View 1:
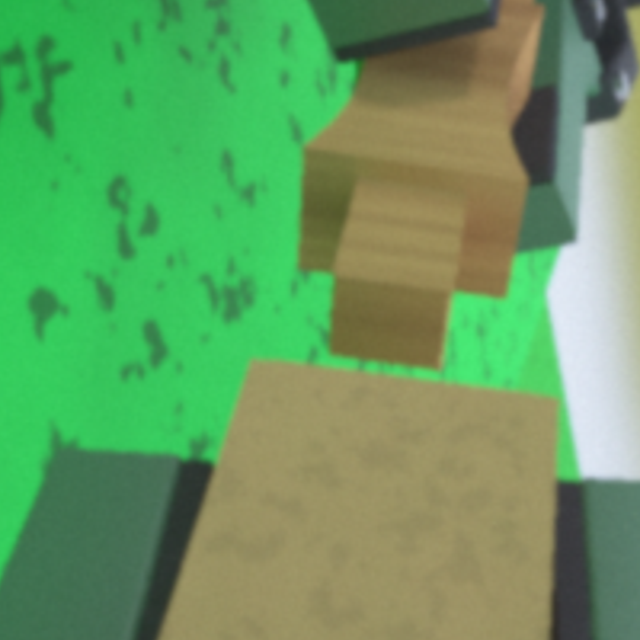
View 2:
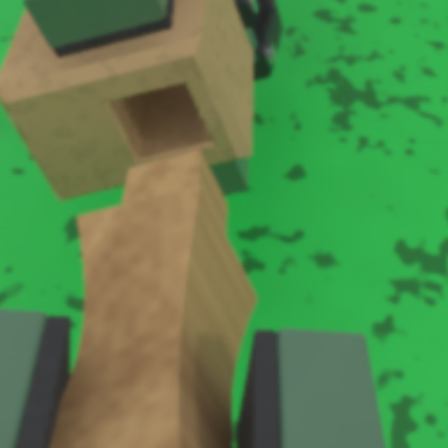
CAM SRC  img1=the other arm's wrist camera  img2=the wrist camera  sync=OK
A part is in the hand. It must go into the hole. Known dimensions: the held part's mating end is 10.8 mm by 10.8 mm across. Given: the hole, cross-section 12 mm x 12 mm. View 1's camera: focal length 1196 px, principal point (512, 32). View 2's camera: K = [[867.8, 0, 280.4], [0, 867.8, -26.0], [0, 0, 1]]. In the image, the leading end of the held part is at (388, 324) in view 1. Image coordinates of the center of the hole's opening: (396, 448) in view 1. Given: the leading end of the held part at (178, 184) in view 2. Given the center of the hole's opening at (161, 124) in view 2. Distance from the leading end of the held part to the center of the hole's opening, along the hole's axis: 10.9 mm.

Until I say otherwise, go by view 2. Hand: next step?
Shift the part 3.7 mm to the left and 1.1 mm nearer to the camera. Then push it straight in.
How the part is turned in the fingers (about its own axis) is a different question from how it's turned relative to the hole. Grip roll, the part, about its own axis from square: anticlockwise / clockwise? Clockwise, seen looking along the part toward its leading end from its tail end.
Anticlockwise
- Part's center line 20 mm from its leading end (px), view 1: (417, 183)
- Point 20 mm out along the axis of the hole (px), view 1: (426, 280)
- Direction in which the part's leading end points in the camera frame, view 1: [-0.07, 0.54, -0.84]
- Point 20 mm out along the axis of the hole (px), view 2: (146, 225)
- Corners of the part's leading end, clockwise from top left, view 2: (131, 167), (200, 149), (225, 200), (158, 216)
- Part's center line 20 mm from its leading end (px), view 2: (166, 302)
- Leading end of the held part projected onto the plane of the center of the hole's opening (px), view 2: (184, 132)
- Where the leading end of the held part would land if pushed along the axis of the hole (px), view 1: (367, 422)
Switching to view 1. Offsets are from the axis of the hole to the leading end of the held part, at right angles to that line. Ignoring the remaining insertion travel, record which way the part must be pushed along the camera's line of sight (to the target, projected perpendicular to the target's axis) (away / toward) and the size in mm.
Away, 2.7 mm
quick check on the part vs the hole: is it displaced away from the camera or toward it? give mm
toward the camera, 2.7 mm
